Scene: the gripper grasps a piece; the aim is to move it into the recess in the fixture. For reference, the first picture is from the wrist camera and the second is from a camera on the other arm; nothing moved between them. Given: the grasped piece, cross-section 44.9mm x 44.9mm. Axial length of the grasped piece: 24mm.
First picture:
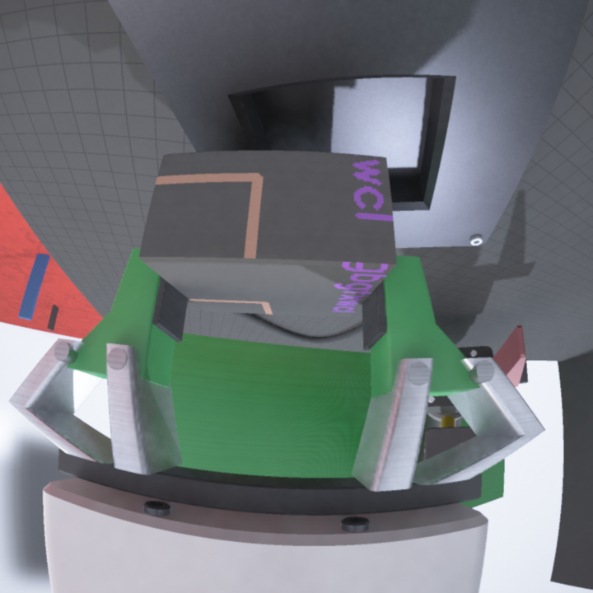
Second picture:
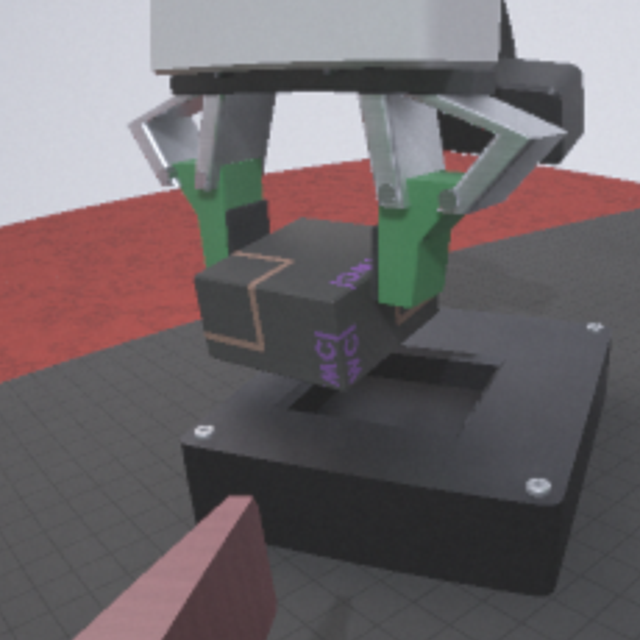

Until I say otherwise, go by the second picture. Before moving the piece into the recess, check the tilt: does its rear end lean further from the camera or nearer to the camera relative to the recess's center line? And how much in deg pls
6° nearer
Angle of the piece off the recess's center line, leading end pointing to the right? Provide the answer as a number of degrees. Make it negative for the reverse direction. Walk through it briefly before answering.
Leading end at (325,335)
20 mm back along its center line: (316,266)
If it were straight, that would be at (322,263)
The difference has a component of 5.9 px to the left
At about 3.85 px/mm, that's 5.9 / 3.85 = 1.5 mm
Its rear end leans asin(1.5 / 20) = 4° that way, so its leading end points to the right
So: 4
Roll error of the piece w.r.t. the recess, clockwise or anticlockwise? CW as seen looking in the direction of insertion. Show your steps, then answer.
Across its leading end, its midline runs from (265,322) to (394,350)
Matched to the recess, that would run from (256,329) to (401,342)
So it's rolled about 12° clockwise
So: Clockwise
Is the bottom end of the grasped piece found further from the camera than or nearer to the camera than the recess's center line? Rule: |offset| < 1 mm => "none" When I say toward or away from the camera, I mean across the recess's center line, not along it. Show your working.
The second picture: leading end at (325,335), recess at (397,380)
The first picture: leading end at (277,204), recess at (349,158)
Let g be the gap along the axis, d the offset away from the second picture's camera, and s the offset to the right in the second picture
s ≈ -18.7 mm
In the second picture it looks 12.5 mm out along the axis: 0.91 g + 0.41 d + 0.02 s = 12.5
In the first picture it looks 10.1 mm out along the axis: 0.69 g - 0.66 d - 0.29 s = 10.1
Solving: g = 11.8 mm, d = 5.2 mm
So: Further
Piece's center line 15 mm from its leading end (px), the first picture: (273,259)
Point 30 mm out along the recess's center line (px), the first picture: (357,257)
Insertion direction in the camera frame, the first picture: [0.03, -0.93, 0.37]
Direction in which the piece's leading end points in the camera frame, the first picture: [0.04, -0.97, 0.24]
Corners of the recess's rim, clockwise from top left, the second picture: (283,405), (353,342), (499,359), (454,430)
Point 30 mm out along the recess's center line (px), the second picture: (395,272)
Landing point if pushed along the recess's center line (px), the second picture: (328,376)
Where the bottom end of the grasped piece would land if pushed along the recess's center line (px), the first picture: (280,171)
